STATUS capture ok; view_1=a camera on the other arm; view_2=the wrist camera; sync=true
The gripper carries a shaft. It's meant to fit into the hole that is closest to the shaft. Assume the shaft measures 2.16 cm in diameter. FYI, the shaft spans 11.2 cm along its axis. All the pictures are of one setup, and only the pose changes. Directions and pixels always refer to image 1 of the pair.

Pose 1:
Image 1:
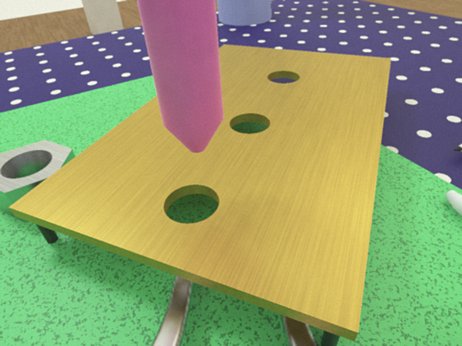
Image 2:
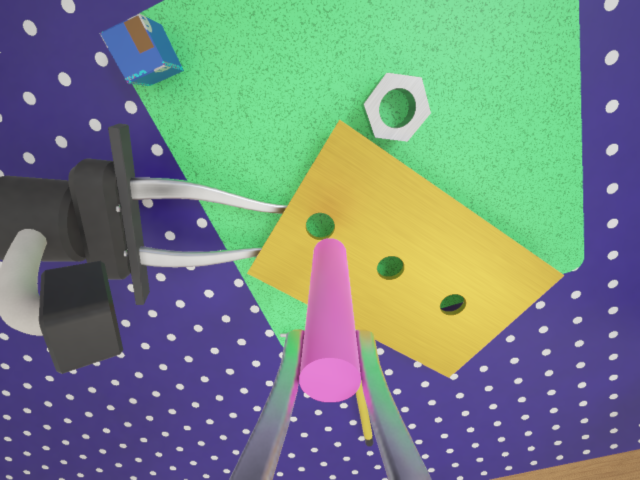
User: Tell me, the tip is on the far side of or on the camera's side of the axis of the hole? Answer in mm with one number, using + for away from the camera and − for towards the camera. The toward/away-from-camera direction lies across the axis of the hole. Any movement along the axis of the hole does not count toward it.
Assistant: 7.1
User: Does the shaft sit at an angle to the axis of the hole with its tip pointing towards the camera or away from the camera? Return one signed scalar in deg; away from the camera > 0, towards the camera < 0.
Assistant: 0
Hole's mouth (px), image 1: (191, 202)

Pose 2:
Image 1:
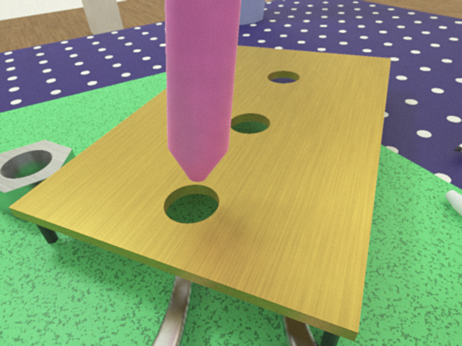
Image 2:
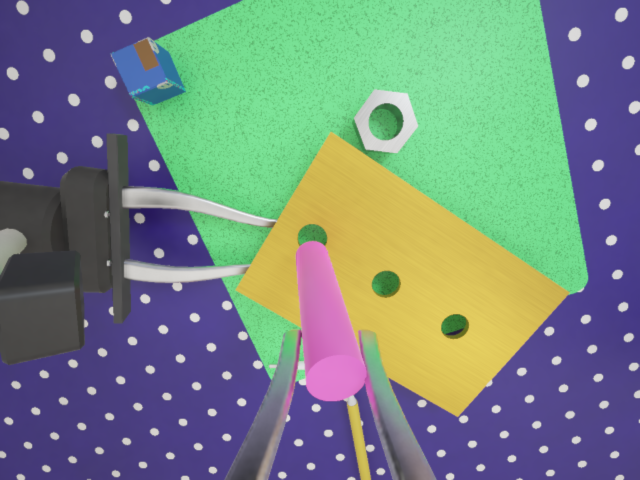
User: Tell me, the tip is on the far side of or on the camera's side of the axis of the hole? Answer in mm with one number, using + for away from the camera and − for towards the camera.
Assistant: -0.8
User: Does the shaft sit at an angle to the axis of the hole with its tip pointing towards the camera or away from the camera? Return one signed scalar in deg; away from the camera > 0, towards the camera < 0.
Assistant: -8
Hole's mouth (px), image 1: (191, 202)
